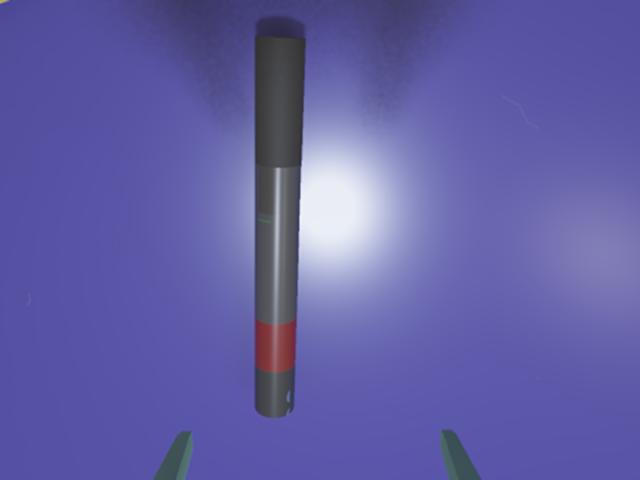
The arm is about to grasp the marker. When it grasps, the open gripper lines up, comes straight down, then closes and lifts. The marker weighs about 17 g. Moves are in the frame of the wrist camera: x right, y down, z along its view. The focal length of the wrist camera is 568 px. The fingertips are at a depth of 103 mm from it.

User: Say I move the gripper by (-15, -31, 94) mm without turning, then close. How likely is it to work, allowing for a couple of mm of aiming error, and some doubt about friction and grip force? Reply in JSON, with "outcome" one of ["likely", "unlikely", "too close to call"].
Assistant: {"outcome": "unlikely"}

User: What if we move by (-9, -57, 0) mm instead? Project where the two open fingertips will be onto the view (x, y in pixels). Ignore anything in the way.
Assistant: (142, 122) and (390, 121)

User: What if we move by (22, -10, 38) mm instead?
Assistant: (316, 342) and (496, 341)

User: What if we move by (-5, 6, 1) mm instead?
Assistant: (164, 469) and (409, 467)

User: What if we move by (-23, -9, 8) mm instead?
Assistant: (83, 379) and (312, 378)

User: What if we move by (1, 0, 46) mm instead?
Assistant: (234, 377) and (405, 376)
